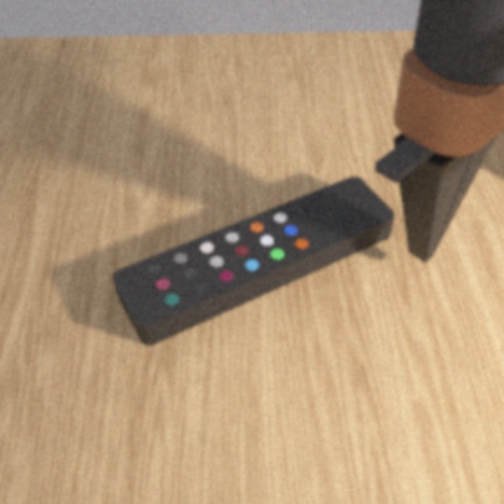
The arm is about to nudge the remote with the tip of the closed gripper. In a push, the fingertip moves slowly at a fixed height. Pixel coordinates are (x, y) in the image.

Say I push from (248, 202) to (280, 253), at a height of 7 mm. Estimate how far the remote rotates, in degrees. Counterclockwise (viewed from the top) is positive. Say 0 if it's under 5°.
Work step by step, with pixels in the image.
In the image, it goes mostly down.
The center of mass is at (260, 253).
The push's line passes right of the center of mass.
Pushing down, right of the center of mass, turns it clockwise.
Answer: -19
